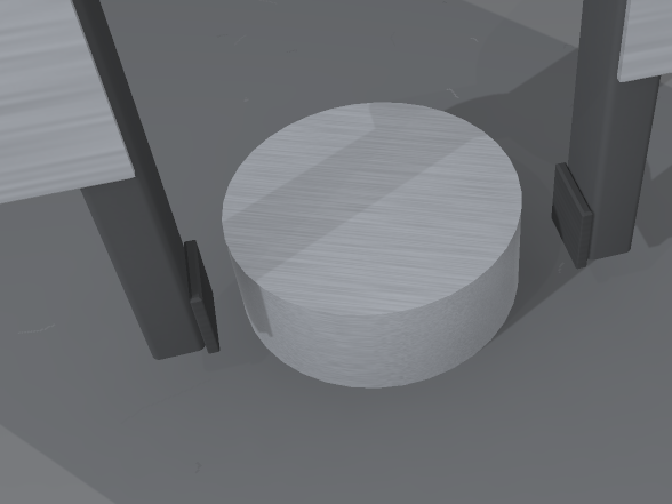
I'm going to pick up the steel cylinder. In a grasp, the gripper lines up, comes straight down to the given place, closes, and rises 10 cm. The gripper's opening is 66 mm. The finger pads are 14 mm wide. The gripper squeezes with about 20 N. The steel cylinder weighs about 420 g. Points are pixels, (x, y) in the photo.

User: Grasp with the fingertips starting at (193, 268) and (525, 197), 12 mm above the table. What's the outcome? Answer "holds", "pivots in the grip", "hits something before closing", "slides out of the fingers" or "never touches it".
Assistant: holds
